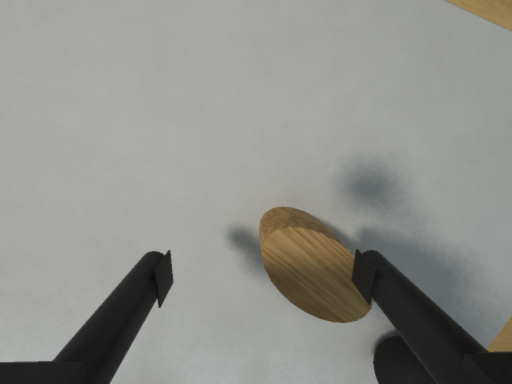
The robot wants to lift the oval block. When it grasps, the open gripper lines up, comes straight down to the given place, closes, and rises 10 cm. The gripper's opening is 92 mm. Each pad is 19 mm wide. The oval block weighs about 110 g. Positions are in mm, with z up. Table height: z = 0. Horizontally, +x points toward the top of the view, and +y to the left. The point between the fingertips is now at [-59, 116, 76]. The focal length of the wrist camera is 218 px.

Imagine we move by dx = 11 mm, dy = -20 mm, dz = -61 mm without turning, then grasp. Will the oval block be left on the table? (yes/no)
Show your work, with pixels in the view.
Open fingertips: [225, 206] and [344, 206]
Their height above the table: 15 mm
Way in: clear.
The fingers overlap it by 27 mm from their tips.
They only catch its edge, so the first finger pushes it aside.
Answer: yes

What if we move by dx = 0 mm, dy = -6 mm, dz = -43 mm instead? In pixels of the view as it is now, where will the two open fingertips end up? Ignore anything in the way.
[201, 229] and [332, 229]

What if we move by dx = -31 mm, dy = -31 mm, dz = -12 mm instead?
[237, 299] and [389, 297]

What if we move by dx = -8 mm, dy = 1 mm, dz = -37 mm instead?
[190, 243] and [325, 243]

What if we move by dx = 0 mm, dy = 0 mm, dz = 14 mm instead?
[161, 285] and [367, 283]

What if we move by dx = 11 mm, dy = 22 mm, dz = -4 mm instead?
[128, 242] and [310, 241]

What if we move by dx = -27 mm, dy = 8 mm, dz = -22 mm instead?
[176, 284] and [321, 283]

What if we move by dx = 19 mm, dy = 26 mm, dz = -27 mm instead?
[140, 213] and [294, 213]

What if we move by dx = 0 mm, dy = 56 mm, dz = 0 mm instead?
[56, 268] and [244, 267]
